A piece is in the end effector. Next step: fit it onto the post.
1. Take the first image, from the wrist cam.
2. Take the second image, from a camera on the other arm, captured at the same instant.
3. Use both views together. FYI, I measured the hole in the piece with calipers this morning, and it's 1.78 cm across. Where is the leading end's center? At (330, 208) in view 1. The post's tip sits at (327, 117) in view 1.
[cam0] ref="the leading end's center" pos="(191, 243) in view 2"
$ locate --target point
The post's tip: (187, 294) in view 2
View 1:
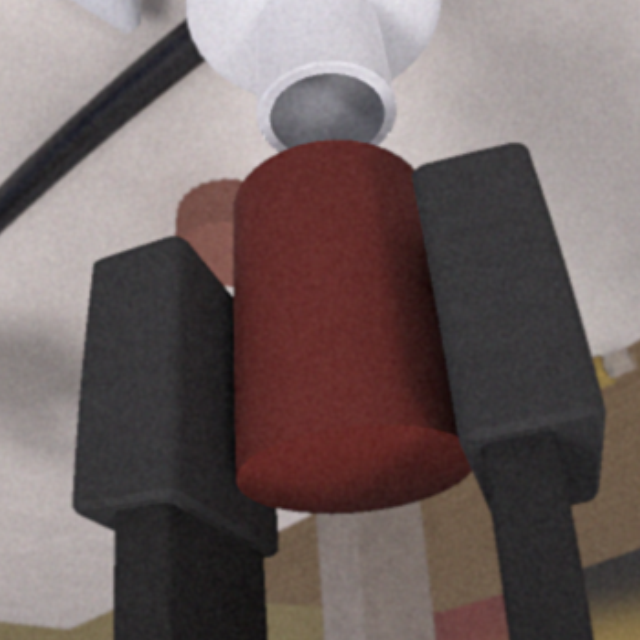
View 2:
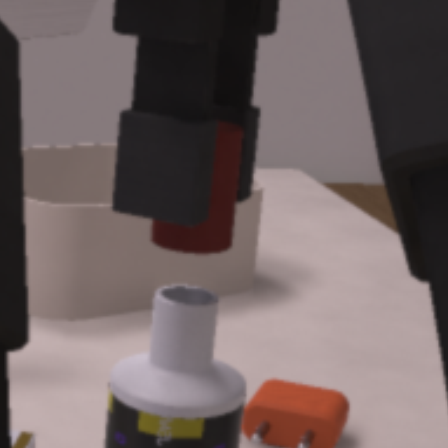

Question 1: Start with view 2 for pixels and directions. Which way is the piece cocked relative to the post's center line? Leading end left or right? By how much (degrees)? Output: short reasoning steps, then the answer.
Leading end at (191, 243)
10 mm back along its center line: (194, 204)
If it were straight, that would be at (194, 204)
The difference has a component of 0.2 px left
At about 3.98 px/mm, that's 0.2 / 3.98 = 0.1 mm
Its tail end leans asin(0.1 / 10) = 1° that way, so its leading end points right
So: 1° right
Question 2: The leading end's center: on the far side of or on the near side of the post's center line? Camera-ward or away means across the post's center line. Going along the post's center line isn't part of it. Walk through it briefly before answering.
View 2: leading end at (191, 243), post at (187, 294)
View 1: leading end at (330, 208), post at (327, 117)
Let g be the gap along the axis, d the offset away from view 2's camera, and s the offset to the right in view 2
s ≈ -0.2 mm
In view 2 it looks 13.2 mm out along the axis: 0.95 g + 0.31 d = 13.2
In view 1 it looks -0.8 mm across the axis (right is positive): 0.82 d + 0.58 s = -0.8
Solving: g = 14.2 mm, d = -0.8 mm
So: near side
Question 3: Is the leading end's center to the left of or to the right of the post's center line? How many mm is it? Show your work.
Leading end at (191, 243), post at (187, 294)
Gap along the axis ≈ 14.2 mm
Pushed straight on, it lands at (186, 295)
Its miss has a component of 0.7 px left
Scale that way ≈ 3.9 px/mm
Offset = 0.7 / 3.9 = 0.2 mm
So: 0.2 mm left
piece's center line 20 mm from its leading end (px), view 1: (347, 371)
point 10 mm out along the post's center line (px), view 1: (334, 177)
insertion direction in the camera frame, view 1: [-0.06, -0.88, 0.47]
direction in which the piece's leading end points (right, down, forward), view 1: [-0.07, -0.88, 0.47]
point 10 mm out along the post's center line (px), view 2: (190, 257)
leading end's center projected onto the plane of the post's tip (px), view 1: (320, 120)
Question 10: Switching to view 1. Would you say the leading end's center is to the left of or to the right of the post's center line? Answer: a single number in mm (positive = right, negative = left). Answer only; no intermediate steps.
-0.8
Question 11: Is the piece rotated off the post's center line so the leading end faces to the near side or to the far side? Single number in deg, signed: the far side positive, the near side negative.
0
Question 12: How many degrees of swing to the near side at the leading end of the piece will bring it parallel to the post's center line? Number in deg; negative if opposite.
0
